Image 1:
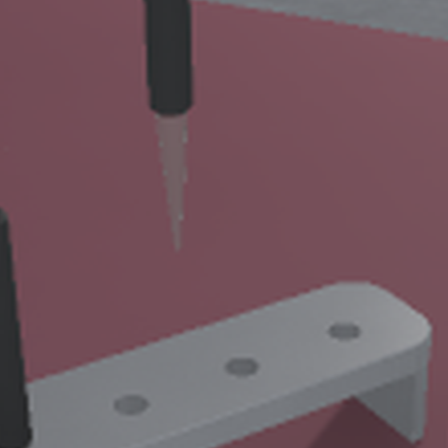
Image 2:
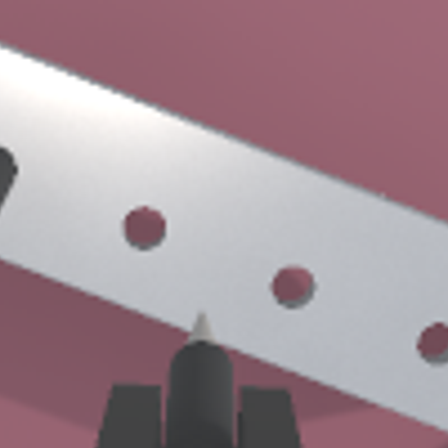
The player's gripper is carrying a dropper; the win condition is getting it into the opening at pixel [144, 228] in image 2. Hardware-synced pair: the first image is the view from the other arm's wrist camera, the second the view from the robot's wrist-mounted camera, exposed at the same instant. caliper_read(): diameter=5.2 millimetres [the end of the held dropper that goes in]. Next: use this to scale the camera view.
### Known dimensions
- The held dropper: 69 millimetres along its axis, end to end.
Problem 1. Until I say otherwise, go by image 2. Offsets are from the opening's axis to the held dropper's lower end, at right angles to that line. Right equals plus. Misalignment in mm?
7 mm
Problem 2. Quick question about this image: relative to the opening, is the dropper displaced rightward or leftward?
It's displaced rightward.
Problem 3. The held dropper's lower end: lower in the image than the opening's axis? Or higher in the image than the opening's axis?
lower
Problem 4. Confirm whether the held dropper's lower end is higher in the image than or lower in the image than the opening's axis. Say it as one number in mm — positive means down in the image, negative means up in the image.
6
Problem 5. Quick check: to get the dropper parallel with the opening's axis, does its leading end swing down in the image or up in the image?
down
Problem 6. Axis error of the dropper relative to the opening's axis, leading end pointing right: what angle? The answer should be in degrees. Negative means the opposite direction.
2.7
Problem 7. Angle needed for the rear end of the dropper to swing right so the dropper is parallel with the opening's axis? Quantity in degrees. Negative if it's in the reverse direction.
2.7
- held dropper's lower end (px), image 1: (177, 248)
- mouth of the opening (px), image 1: (130, 404)
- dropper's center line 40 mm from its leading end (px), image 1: (167, 22)
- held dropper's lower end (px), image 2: (202, 315)
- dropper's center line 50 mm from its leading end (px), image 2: (199, 437)
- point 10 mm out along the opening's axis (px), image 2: (145, 240)
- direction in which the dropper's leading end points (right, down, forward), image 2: [-0.03, -0.18, 0.98]
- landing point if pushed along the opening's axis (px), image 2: (193, 273)
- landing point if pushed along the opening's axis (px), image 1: (184, 398)
